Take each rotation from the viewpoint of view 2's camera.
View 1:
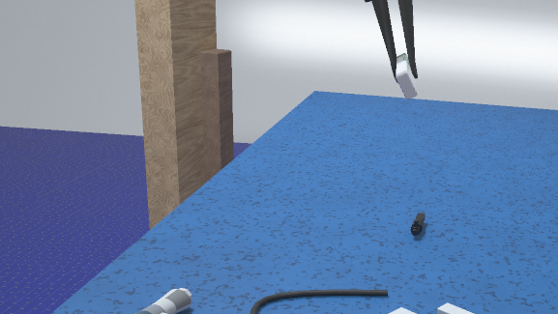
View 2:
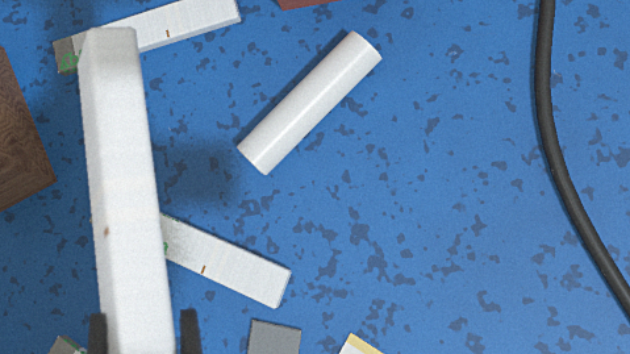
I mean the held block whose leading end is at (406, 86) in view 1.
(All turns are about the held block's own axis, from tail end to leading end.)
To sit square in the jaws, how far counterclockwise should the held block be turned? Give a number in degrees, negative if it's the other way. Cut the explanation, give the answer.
11
